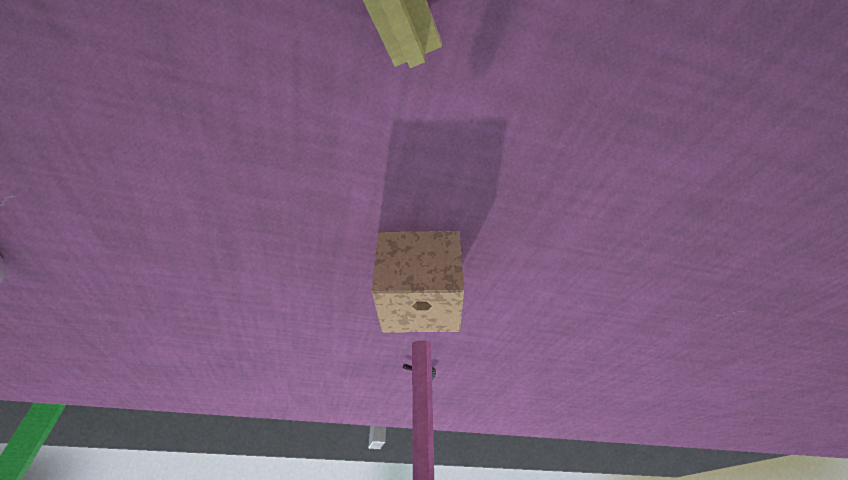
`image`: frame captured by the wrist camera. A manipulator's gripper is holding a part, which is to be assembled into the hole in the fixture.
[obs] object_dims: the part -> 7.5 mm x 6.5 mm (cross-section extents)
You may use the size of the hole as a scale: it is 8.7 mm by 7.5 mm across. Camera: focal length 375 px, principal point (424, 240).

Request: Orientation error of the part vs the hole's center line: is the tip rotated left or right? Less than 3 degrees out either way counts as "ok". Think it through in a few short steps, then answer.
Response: Tip at (421, 342)
30 mm back along its center line: (422, 427)
If it were straight, that would be at (420, 425)
The difference has a component of 1.9 px right
At about 2.86 px/mm, that's 1.9 / 2.86 = 0.7 mm
Its rear end leans asin(0.7 / 30) = 1° that way, so its tip points left
So: ok

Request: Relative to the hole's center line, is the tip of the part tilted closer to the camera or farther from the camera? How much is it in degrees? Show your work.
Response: If it were straight, the part would be seen about 65° from end-on
It's seen about 79° from end-on
Its rear end leans 79 - 65 = 14° farther from the camera, so its tip points closer to the camera
So: Closer, 14 degrees

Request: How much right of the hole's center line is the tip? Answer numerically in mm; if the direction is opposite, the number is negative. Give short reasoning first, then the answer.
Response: Tip at (421, 342), hole at (421, 306)
Gap along the axis ≈ 16.0 mm
Pushed straight in, it lands at (421, 306)
Its miss has a component of 0.0 px right
Scale that way ≈ 2.38 px/mm
Offset = 0.0 / 2.38 = 0.0 mm
So: 0.0

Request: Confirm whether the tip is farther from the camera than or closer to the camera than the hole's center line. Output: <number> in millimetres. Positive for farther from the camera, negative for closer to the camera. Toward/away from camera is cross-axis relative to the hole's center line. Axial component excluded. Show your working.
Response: Tip at (421, 342), hole at (421, 306)
Gap along the axis ≈ 16.0 mm
Pushed straight in, it lands at (421, 306)
Its miss has a component of 0.1 px farther from the camera
Scale that way ≈ 1.2 px/mm
Offset = 0.1 / 1.2 = 0.1 mm
So: +0.1

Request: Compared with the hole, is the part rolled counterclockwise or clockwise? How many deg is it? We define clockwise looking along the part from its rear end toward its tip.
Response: Clockwise, 2 degrees
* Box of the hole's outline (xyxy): [412, 301, 431, 310]
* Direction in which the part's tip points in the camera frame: [-0.02, -0.90, 0.44]
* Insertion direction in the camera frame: [0.00, -0.77, 0.64]
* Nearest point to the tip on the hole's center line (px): (421, 342)
